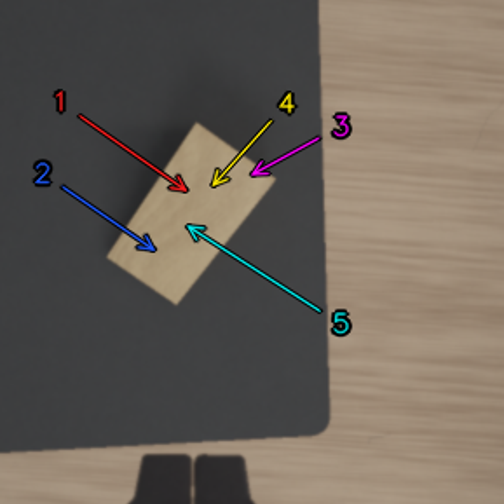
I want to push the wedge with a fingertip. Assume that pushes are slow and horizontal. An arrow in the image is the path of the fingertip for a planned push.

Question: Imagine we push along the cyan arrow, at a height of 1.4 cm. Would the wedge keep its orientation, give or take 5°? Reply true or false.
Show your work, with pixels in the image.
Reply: The push goes from [320, 311] to [188, 226].
In the image, it goes mostly left.
The center of mass is at [199, 200].
The push's line passes below the center of mass.
Pushing left, below the center of mass, turns it clockwise.
Answer: false
